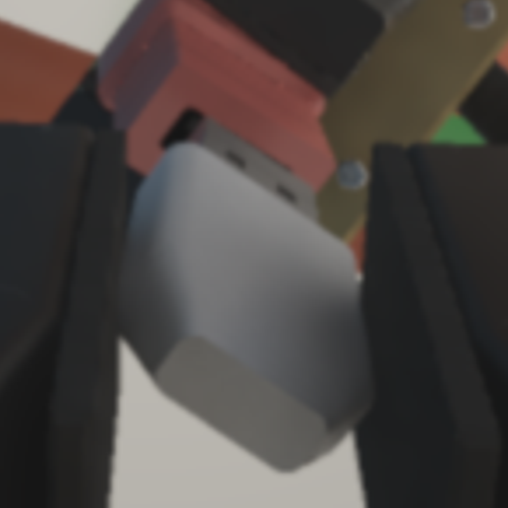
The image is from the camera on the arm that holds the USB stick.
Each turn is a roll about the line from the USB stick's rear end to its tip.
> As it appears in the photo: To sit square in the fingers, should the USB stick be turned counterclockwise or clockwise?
counterclockwise

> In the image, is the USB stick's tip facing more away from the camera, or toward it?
away
